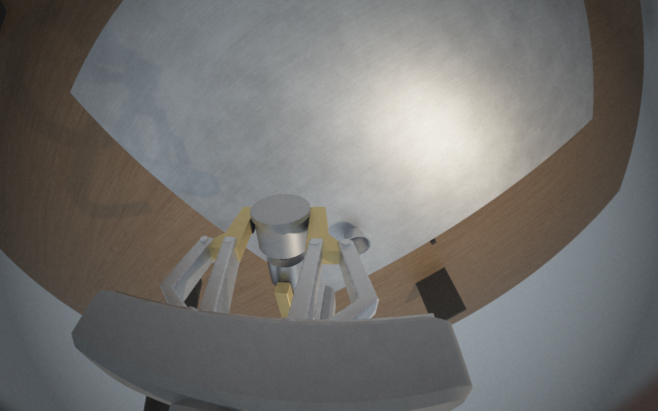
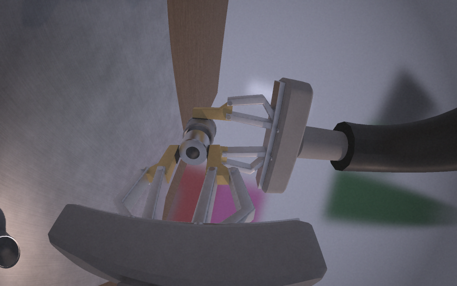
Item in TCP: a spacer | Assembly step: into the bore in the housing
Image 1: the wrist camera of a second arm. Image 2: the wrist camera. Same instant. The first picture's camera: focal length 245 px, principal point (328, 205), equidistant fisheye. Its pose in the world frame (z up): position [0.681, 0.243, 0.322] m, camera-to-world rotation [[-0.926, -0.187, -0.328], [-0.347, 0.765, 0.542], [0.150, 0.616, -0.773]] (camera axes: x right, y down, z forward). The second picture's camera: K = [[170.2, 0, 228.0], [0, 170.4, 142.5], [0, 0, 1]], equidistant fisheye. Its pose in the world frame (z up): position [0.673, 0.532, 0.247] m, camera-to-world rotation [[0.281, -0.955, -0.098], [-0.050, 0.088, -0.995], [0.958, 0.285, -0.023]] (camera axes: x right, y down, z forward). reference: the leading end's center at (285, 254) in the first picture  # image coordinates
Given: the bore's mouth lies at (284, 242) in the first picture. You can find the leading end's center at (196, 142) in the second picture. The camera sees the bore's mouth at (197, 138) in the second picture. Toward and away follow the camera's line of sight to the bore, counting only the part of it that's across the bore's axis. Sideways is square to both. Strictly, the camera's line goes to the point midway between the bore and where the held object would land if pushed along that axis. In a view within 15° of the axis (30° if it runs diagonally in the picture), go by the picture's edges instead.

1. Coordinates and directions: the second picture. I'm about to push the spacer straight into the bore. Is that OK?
Yes. It's lined up and straight, so guide it straight in.
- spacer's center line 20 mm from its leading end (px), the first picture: (288, 274)
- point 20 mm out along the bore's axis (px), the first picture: (287, 264)
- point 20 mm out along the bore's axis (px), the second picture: (194, 146)
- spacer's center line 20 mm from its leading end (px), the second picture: (193, 151)
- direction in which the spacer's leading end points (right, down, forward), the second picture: [-0.02, -0.43, 0.90]
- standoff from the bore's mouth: 10.1 mm
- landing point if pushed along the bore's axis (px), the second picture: (197, 138)
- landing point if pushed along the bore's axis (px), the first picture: (284, 242)
